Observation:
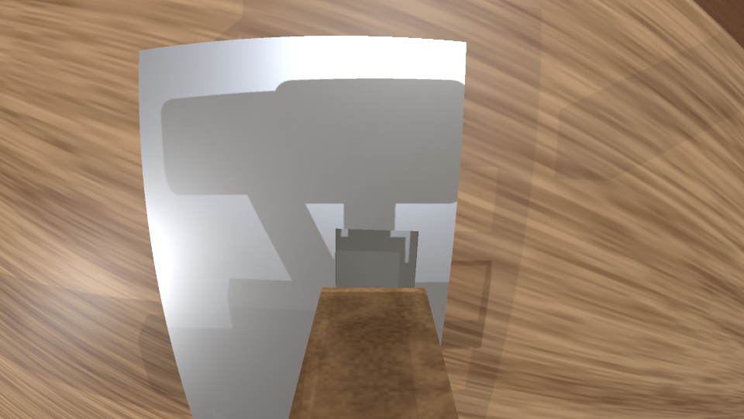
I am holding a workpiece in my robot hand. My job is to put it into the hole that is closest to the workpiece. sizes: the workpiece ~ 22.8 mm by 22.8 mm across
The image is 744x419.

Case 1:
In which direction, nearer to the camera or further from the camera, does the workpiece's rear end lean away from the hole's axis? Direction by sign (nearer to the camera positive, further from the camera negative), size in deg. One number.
0
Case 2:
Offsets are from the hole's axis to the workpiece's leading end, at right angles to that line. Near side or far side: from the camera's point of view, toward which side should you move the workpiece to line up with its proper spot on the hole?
Near side
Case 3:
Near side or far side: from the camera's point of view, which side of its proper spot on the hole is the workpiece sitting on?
Far side
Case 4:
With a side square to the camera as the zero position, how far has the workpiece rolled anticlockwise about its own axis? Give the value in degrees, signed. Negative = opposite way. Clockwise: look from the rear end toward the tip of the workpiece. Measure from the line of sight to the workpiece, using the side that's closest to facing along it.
0
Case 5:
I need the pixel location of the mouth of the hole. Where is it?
(375, 268)
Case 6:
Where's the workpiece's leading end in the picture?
(373, 331)
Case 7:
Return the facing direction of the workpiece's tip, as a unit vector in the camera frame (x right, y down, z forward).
[0.00, -0.27, 0.96]
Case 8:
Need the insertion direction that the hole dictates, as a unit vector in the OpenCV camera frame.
[0.01, -0.27, 0.96]
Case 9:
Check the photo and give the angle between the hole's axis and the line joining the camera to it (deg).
24°
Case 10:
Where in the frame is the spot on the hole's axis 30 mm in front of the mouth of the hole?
(375, 320)
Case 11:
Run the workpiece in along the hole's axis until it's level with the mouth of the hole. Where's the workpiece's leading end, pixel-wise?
(374, 273)
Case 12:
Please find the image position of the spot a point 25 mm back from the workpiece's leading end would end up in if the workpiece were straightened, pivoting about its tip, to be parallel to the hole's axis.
(372, 405)
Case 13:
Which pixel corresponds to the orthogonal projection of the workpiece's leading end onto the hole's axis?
(375, 323)
